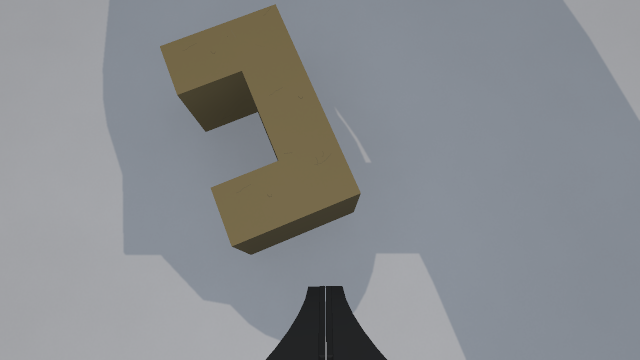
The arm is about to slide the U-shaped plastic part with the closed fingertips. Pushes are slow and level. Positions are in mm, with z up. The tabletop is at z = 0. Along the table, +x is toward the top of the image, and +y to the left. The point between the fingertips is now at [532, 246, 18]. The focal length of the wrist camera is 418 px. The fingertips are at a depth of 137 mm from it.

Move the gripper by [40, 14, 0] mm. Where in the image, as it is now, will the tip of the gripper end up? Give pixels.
[286, 172]

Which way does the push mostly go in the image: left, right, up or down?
up

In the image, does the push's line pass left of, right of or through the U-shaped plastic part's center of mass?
Through it

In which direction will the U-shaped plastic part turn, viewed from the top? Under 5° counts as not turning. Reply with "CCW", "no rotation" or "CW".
no rotation
